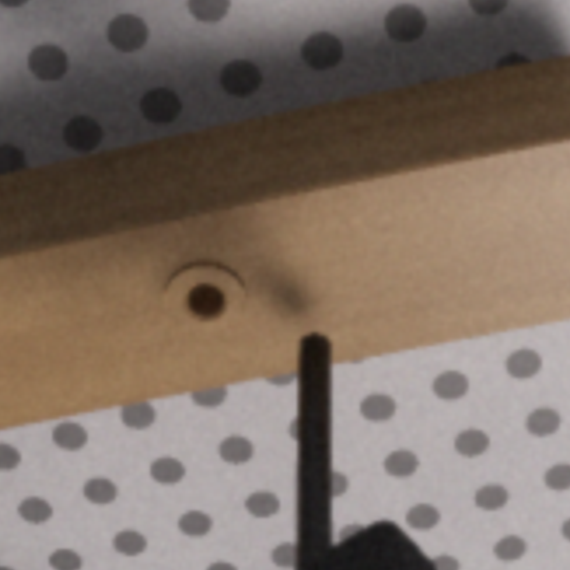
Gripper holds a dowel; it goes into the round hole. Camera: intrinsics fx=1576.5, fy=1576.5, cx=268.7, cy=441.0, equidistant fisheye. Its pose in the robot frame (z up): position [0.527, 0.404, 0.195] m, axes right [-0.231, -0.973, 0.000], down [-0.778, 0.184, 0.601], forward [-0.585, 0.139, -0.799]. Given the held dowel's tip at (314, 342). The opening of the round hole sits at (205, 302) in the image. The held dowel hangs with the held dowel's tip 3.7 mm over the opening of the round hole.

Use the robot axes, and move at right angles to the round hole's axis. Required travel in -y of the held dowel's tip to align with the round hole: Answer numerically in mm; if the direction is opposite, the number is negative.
-12.6

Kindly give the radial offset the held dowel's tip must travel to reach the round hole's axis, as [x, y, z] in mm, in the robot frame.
[6.9, 12.6, 0.0]

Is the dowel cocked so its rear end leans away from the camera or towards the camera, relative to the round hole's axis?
Away

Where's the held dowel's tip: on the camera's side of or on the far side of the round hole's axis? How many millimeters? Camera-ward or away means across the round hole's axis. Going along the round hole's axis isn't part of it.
Far side, 3.6 mm

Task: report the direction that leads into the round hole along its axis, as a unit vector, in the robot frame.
[0.00, 0.00, -1.00]

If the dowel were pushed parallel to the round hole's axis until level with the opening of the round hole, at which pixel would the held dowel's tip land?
(314, 327)

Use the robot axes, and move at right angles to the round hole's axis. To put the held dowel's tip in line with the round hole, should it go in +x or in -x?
+x

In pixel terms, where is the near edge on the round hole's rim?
(204, 285)

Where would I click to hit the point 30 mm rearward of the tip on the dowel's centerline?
(314, 510)

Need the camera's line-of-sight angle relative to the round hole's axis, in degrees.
32°

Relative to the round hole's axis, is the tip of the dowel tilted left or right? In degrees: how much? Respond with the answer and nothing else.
Right, 1°

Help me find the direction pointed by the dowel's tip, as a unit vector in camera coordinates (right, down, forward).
[0.02, -0.67, 0.74]

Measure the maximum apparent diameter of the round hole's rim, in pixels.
38 px

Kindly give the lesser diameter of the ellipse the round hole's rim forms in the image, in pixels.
32 px

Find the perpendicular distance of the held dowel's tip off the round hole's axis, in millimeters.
14.4 mm
